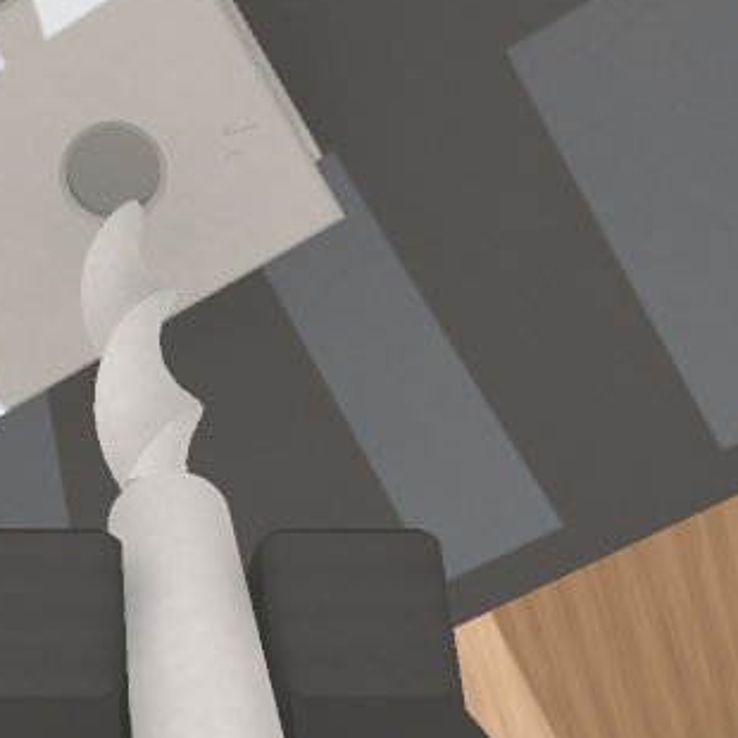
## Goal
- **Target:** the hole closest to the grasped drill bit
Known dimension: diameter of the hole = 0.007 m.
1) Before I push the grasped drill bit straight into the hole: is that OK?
Not yet. Swing the grasped drill bit's tail end 5° left and 4° towards the camera, pivoting on its leading end. Move the grasped drill bit 0.06 cm left and 0.36 cm towards the camera. Then push it straight in.
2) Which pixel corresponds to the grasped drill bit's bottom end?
(117, 238)
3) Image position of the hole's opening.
(112, 174)
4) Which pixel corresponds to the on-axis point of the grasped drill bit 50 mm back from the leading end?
(192, 657)
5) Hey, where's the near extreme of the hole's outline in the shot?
(115, 127)
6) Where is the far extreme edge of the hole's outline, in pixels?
(110, 220)
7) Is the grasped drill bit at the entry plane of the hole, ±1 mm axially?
No
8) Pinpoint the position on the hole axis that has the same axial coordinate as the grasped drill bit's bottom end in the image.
(111, 189)
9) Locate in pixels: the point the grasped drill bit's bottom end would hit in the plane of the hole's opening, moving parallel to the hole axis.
(118, 222)
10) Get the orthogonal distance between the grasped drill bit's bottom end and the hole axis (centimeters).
0.37 cm
